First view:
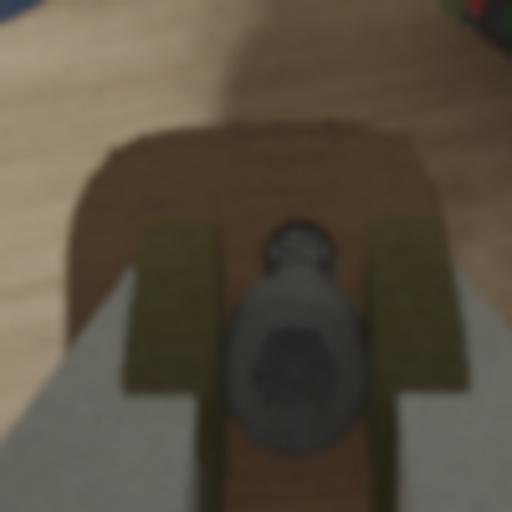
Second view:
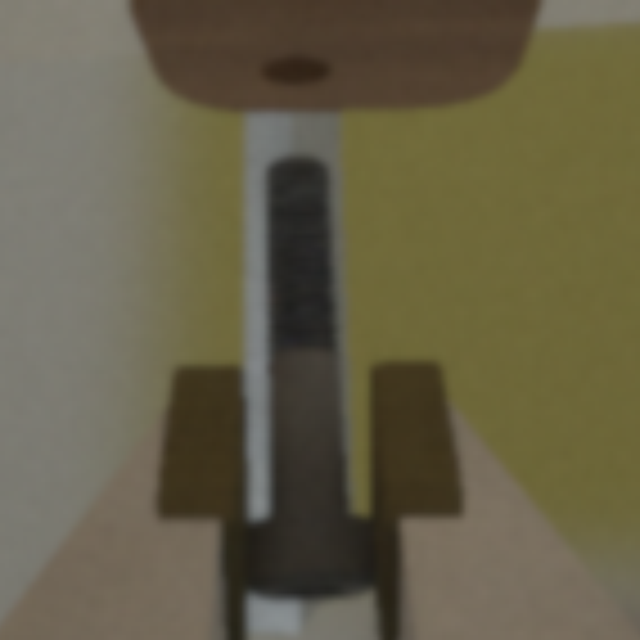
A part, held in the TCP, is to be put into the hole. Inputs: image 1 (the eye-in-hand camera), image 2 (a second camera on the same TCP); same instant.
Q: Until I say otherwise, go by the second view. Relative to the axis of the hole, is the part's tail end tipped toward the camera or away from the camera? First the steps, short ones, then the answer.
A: If it were straight, the part would be seen about 73° from end-on
It's seen about 64° from end-on
Its tail end leans 73 - 64 = 9° toward the camera, so its tip points away from the camera
Answer: toward
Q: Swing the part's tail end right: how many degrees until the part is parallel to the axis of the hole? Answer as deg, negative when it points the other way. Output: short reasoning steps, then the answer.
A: Tip at (296, 169)
30 mm back along its center line: (311, 568)
If it were straight, that would be at (302, 574)
The difference has a component of 8.9 px right
At about 13.89 px/mm, that's 8.9 / 13.89 = 0.6 mm
Its tail end leans asin(0.6 / 30) = 1° that way, so its tip points left
Answer: -1
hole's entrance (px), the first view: (300, 260)
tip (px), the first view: (301, 265)
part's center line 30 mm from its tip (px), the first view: (295, 364)
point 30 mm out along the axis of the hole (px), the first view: (303, 273)
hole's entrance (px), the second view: (295, 71)
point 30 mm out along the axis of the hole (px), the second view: (300, 432)
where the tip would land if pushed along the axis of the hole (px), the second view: (295, 71)
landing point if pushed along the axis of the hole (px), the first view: (300, 261)
